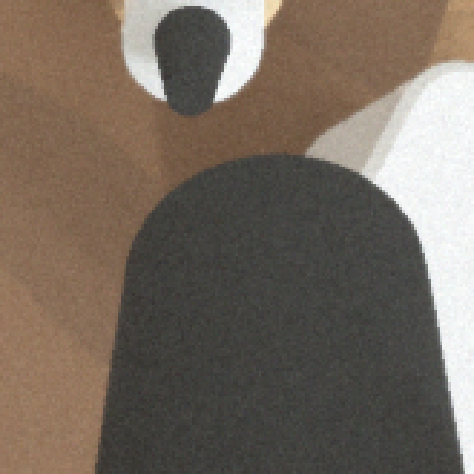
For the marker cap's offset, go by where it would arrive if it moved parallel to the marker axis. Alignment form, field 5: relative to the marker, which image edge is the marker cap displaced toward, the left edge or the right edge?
Right edge
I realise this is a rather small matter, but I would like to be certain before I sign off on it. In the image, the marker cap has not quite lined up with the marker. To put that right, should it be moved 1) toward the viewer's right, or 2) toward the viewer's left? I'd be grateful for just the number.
2
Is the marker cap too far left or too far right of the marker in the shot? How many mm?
Right, 5.6 mm
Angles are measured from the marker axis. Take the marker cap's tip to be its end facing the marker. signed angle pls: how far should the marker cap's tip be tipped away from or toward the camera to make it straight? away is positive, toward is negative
+2.6°
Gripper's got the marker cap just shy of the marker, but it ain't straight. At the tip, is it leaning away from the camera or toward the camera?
Toward
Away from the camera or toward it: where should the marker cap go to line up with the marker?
Away from it
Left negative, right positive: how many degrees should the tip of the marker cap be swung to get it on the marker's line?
-1.7°
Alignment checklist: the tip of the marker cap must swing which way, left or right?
left
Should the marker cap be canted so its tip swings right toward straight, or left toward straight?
Left
